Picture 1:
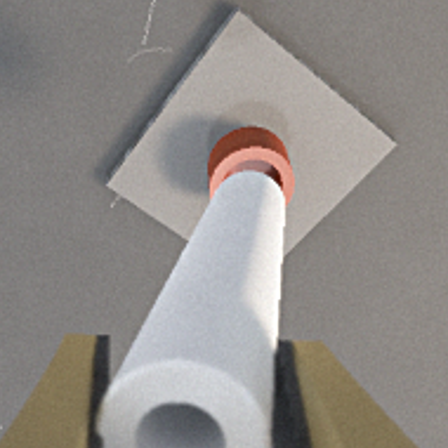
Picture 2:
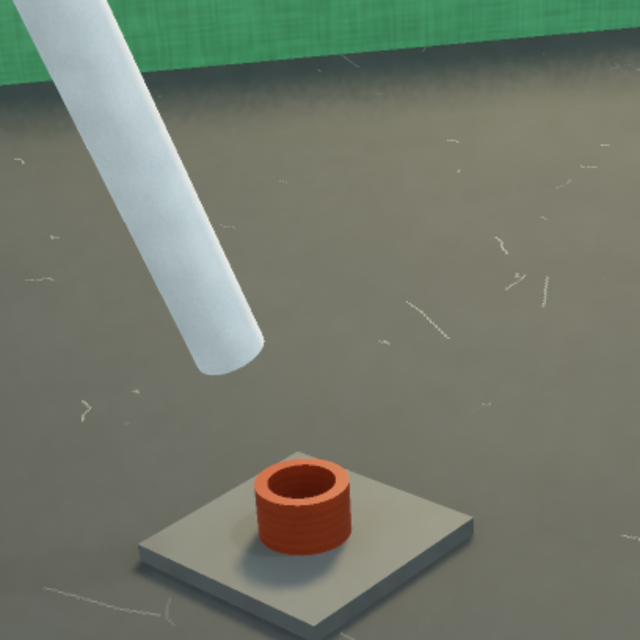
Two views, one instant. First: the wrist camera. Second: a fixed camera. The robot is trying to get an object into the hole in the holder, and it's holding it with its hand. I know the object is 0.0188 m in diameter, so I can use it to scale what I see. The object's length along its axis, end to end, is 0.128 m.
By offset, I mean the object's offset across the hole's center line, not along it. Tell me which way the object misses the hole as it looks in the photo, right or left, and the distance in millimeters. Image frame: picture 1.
Left, 2.1 millimeters
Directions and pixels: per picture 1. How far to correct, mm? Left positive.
-2.1 mm
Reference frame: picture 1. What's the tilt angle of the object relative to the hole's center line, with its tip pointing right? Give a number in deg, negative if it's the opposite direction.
5
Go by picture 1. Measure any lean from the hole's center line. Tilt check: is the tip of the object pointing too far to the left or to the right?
right
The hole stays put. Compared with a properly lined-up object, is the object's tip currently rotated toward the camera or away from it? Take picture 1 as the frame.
The tip is rotated 18° away from the camera.
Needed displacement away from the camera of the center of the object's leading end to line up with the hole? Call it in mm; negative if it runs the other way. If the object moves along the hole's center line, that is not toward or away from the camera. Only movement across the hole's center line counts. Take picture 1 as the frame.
16.3
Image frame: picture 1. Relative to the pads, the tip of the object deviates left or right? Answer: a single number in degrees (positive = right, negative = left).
11
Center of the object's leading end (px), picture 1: (247, 208)
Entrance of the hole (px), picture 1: (251, 188)
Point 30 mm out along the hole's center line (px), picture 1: (260, 236)
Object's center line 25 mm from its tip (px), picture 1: (241, 229)
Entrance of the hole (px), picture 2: (301, 481)
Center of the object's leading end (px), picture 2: (230, 352)
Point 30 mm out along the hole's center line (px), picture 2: (294, 383)
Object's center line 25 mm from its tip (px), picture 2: (192, 273)
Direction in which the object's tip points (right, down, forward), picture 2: [0.38, 0.70, 0.61]
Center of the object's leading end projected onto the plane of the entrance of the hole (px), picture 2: (244, 492)
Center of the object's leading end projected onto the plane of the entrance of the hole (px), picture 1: (236, 140)
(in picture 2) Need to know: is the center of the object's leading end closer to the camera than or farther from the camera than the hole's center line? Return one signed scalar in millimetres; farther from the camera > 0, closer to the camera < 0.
-3.6
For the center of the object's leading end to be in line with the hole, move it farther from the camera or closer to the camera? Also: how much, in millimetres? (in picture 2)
3.6 mm farther
